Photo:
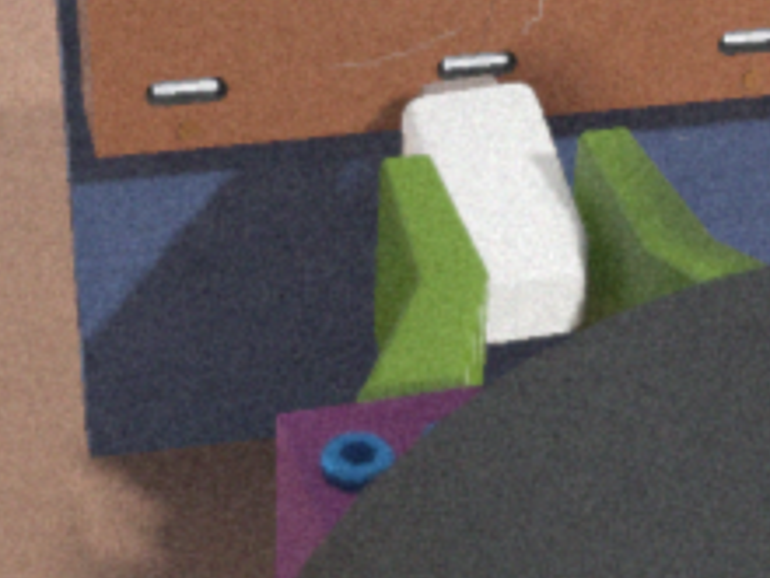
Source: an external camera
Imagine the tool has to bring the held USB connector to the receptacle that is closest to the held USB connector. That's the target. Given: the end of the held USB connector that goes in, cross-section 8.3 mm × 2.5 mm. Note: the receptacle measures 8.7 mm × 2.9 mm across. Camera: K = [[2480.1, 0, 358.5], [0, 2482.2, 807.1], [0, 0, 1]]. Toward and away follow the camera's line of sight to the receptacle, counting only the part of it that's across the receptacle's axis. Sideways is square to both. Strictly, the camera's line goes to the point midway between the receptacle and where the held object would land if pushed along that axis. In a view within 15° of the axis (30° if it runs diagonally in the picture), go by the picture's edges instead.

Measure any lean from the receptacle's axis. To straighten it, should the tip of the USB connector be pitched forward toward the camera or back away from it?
The tip should be pitched forward toward the camera.

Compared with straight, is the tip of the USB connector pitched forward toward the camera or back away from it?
The tip is pitched back away from the camera.

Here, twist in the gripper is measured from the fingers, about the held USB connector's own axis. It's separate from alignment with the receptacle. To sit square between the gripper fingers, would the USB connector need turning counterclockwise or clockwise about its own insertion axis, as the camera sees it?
Clockwise

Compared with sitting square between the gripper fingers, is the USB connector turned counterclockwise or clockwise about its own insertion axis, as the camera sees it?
Counterclockwise

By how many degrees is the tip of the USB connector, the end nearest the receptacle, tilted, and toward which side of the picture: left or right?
3° to the right

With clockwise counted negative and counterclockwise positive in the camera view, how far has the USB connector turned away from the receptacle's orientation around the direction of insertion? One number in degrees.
+6°

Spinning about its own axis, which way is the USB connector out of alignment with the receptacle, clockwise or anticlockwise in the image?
It's out anticlockwise.

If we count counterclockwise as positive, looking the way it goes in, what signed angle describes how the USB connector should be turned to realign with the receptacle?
-6°

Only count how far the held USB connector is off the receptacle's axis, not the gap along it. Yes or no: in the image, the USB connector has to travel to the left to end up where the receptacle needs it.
No

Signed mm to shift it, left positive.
-2.8 mm

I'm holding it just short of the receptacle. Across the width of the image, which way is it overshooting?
To the left.
